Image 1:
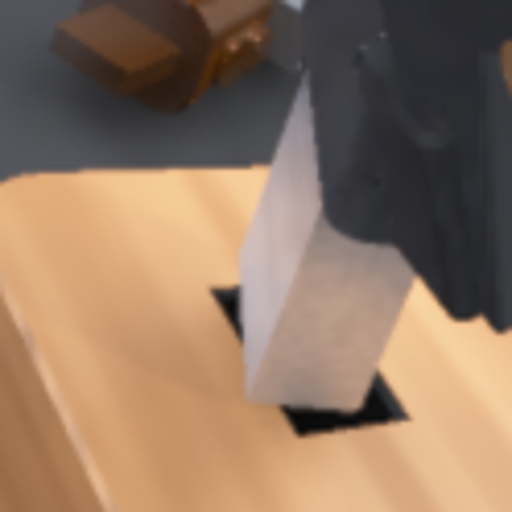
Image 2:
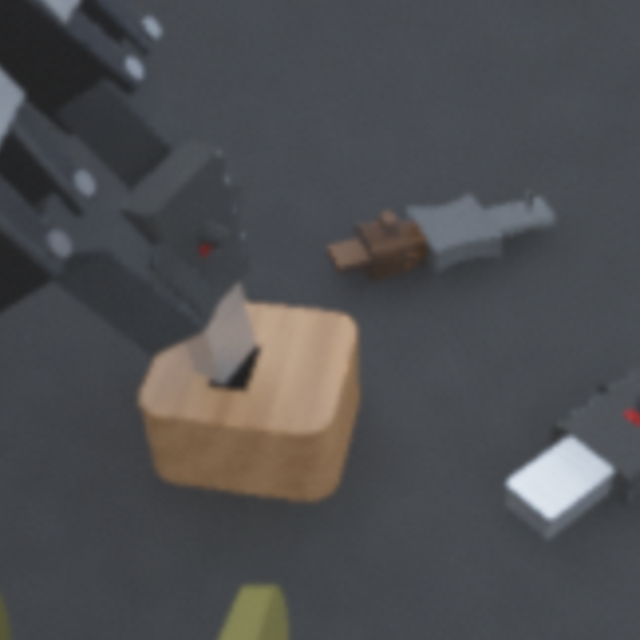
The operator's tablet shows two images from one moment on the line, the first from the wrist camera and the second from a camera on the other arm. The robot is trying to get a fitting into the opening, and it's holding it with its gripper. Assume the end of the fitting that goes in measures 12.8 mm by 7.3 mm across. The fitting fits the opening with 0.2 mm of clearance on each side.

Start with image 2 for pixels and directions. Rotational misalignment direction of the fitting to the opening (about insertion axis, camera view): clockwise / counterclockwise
clockwise

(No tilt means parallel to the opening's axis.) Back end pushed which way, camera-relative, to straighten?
Away from the camera.

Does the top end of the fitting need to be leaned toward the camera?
No

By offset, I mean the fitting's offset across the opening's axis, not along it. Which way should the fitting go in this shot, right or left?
It should go right.

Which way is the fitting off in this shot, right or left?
It's off to the left.

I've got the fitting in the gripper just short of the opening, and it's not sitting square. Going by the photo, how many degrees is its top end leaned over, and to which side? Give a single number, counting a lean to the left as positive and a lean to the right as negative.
7.1°

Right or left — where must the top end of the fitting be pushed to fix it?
It must be pushed to the right.

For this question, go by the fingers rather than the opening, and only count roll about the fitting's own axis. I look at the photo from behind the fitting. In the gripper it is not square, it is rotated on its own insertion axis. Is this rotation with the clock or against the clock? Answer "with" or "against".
with

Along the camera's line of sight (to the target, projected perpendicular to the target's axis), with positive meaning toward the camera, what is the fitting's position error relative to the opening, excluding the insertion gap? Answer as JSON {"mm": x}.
{"mm": -0.7}

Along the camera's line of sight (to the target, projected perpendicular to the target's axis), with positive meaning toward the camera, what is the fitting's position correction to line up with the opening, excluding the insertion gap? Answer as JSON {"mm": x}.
{"mm": 0.7}

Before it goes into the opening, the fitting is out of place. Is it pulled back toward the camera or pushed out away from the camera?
Pushed out
